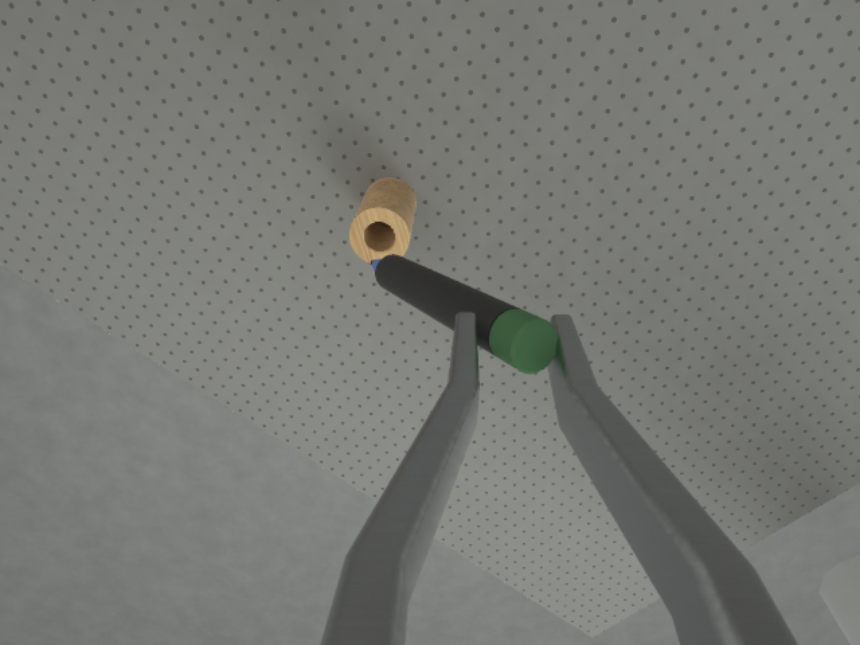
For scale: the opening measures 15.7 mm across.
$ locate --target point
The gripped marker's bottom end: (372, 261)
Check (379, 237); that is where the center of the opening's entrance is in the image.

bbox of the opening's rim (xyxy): [363, 222, 395, 251]
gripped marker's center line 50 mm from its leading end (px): (416, 285)
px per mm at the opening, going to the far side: 1.9
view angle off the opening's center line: 22°
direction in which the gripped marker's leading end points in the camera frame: [-0.42, -0.27, 0.87]
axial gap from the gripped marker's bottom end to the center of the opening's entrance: 30.8 mm
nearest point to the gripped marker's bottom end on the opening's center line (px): (371, 261)
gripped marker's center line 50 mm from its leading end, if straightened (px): (355, 314)
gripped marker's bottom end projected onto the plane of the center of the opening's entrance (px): (379, 237)
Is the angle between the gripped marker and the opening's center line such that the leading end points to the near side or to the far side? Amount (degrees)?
far side, 21°
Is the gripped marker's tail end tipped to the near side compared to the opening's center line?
yes
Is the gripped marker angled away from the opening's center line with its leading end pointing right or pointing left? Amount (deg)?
left, 22°
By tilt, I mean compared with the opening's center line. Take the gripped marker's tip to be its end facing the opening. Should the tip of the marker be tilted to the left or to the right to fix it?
The tip should be tilted to the right.
